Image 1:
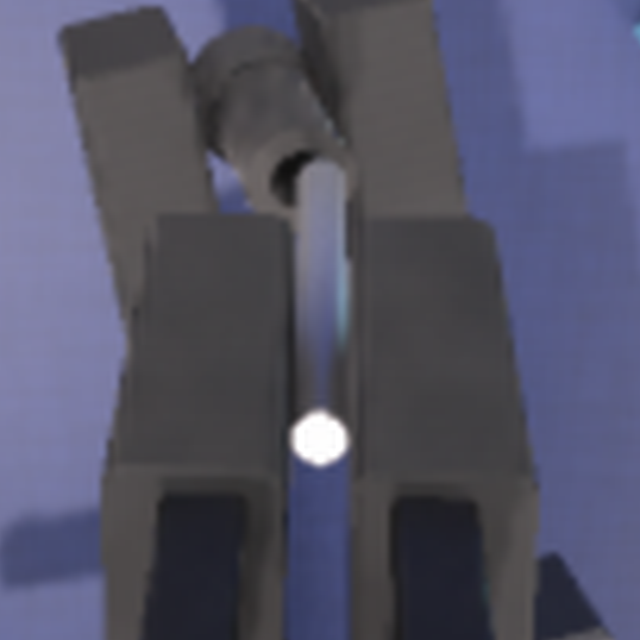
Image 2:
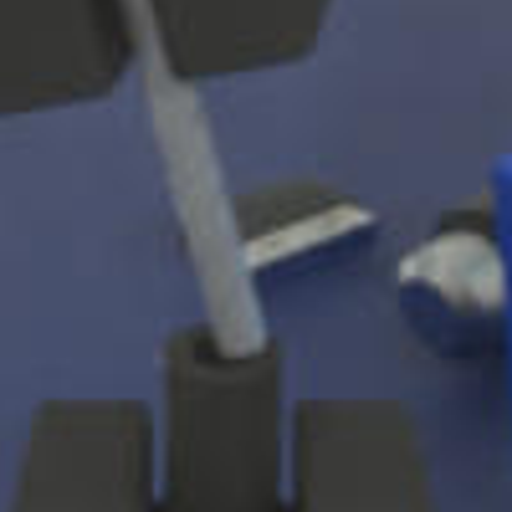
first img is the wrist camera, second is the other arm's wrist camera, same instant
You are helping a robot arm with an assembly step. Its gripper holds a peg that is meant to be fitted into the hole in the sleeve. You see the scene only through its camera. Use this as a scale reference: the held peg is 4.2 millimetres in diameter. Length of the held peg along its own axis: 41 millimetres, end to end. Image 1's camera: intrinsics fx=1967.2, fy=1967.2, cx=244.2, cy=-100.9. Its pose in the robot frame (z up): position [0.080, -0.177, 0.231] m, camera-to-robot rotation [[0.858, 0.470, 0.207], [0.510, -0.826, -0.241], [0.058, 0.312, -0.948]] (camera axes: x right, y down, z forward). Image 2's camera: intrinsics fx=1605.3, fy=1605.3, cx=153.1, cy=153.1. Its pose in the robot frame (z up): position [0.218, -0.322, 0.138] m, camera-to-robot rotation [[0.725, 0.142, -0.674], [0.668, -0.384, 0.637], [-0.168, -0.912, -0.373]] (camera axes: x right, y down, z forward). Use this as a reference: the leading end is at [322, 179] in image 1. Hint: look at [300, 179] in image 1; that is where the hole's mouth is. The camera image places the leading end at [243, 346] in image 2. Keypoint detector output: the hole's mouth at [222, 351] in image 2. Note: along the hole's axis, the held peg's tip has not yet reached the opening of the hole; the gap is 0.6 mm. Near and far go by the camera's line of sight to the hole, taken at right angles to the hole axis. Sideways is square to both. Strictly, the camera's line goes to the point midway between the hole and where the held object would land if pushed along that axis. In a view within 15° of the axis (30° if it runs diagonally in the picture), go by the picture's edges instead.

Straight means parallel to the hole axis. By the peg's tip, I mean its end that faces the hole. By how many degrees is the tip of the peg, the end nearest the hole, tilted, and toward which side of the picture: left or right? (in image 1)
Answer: 13° to the right
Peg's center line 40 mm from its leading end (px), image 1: [319, 430]
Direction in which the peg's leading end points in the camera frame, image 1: [0.04, -0.31, 0.95]
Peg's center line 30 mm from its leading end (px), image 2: [150, 15]
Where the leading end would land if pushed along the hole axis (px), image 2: [243, 352]
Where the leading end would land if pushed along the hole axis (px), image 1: [320, 177]
